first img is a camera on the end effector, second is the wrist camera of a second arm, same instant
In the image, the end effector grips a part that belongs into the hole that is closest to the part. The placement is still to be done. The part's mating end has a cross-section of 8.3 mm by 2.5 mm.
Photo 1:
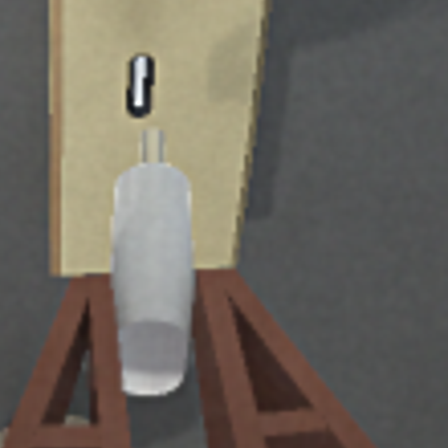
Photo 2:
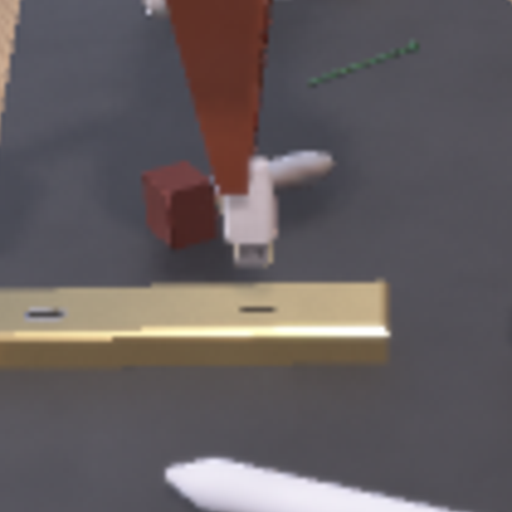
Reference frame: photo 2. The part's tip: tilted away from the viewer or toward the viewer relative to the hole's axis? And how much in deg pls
6° away
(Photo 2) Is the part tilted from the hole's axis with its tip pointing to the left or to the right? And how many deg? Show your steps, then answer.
Tip at (253, 262)
10 mm back along its center line: (250, 225)
If it were straight, that would be at (250, 223)
The difference has a component of 0.4 px to the left
At about 4.48 px/mm, that's 0.4 / 4.48 = 0.1 mm
Its rear end leans asin(0.1 / 10) = 1° that way, so its tip points to the right
Final answer: 1° right
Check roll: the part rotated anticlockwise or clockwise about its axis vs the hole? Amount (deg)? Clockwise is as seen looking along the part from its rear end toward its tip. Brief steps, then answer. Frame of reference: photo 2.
Across its tip, its midline runs from (235, 263) to (271, 262)
Matched to the hole, that would run from (235, 263) to (271, 262)
So it's rolled about 0°
Final answer: 0°
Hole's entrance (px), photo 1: (140, 86)
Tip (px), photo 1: (151, 159)
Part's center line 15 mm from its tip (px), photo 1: (150, 266)
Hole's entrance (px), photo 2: (257, 309)
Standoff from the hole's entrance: 12.5 mm
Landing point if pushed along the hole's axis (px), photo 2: (257, 310)
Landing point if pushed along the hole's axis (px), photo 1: (139, 86)
